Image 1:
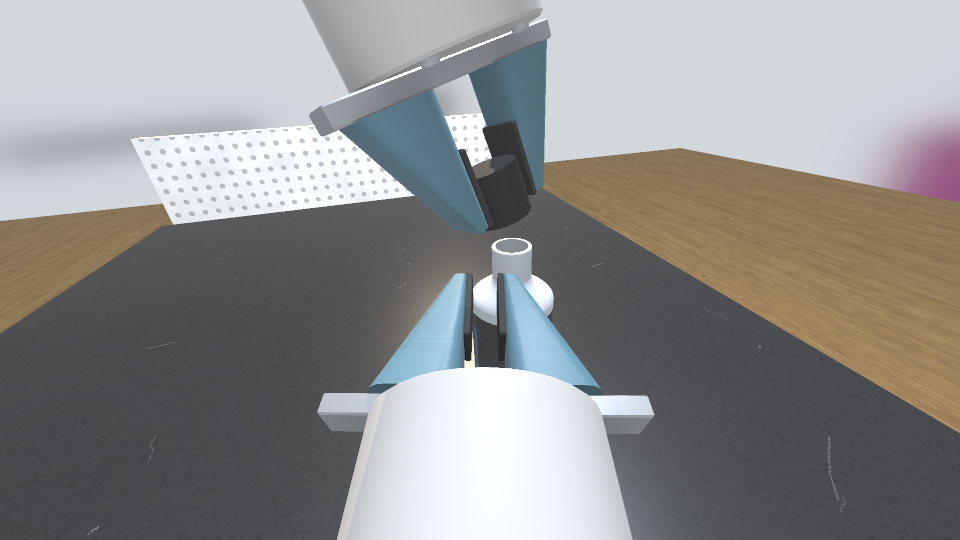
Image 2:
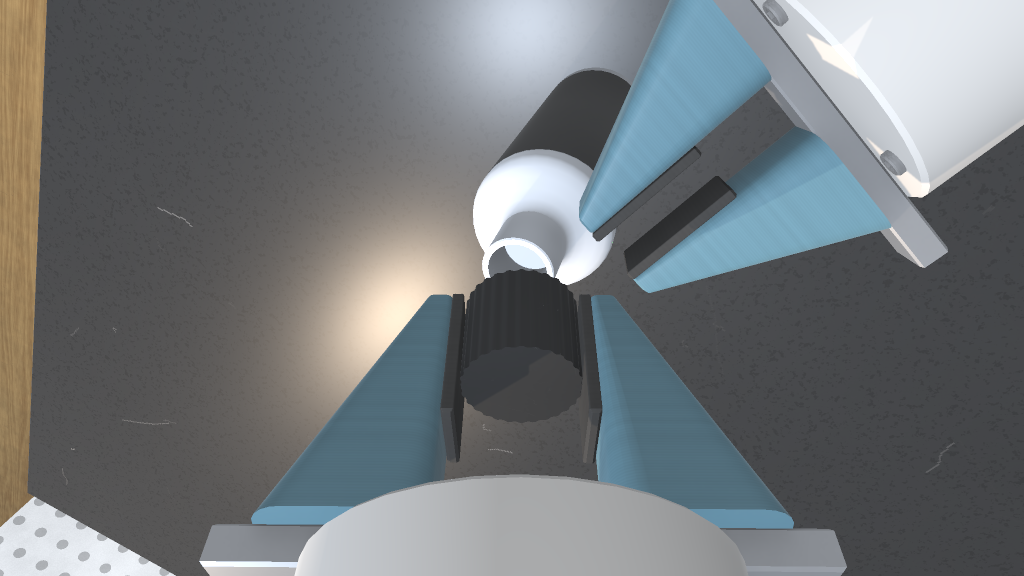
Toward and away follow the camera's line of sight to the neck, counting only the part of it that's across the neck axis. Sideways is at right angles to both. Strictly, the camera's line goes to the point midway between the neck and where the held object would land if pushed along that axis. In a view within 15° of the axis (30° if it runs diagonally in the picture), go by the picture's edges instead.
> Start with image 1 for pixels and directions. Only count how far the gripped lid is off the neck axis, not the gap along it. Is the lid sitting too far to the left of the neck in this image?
Yes
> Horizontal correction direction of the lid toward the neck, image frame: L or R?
R
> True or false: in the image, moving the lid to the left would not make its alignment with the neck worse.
False
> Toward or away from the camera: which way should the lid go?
Away from the camera
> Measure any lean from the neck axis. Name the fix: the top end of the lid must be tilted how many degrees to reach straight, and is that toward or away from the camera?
3 degrees away from the camera
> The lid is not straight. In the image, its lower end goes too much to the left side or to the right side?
right
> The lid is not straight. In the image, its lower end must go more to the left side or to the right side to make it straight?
left
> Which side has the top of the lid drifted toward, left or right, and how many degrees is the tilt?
Left, 18°
